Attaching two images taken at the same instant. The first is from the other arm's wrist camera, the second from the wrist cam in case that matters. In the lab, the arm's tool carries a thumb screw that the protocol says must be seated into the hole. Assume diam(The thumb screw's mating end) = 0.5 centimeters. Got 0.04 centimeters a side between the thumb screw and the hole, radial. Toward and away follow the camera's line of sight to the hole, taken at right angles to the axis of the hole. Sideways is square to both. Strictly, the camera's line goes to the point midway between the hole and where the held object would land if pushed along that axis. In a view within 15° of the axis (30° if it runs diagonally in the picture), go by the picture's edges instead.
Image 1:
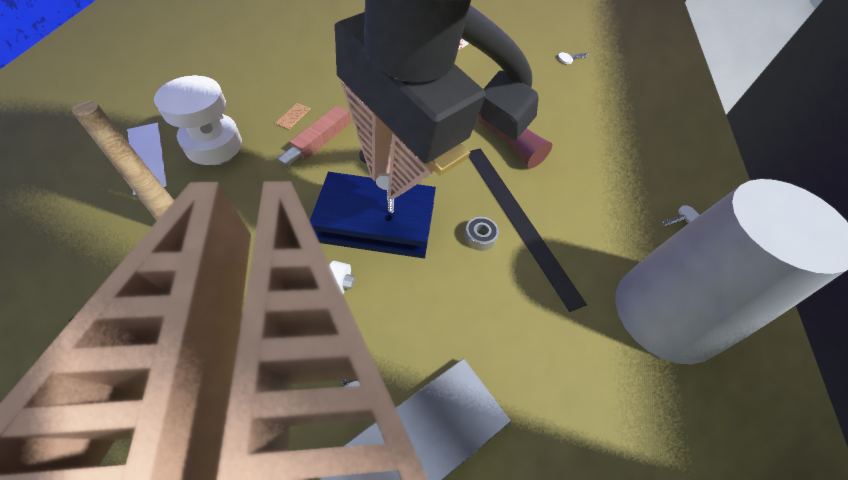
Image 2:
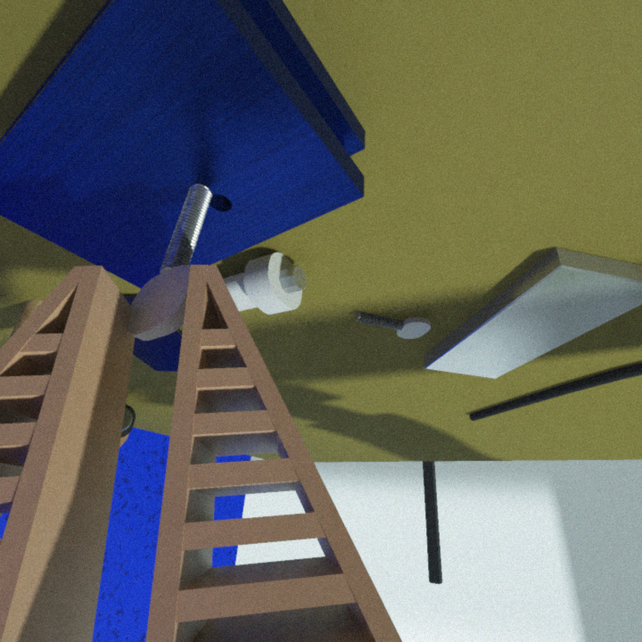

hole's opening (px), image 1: x=388, y=217
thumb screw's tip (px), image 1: x=390, y=210
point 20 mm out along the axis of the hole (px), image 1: x=388, y=200
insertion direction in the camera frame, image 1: [-0.06, 0.56, 0.83]
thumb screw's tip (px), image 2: x=201, y=191
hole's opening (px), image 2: x=220, y=203
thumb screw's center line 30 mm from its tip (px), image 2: x=162, y=302
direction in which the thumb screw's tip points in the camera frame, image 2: [0.09, -0.87, 0.48]
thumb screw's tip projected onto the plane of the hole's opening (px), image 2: x=202, y=185
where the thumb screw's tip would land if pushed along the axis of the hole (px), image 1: x=390, y=211
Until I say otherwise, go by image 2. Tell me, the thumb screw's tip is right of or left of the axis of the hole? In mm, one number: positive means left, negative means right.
4.8
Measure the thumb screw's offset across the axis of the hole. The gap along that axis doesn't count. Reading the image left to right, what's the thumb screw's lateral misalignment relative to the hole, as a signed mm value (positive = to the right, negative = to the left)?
-4.8 mm
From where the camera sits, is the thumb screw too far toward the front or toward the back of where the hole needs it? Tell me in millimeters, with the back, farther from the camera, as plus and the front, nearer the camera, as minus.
-3.6 mm
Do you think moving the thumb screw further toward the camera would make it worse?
Yes
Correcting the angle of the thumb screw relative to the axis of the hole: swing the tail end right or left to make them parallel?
right
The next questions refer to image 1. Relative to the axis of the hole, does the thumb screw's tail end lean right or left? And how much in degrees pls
left, 0.2°
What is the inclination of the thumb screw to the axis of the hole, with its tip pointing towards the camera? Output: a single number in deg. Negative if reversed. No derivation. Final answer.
1.8
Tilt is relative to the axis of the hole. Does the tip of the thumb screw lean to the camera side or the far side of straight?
It leans to the camera side, by 1.8°.
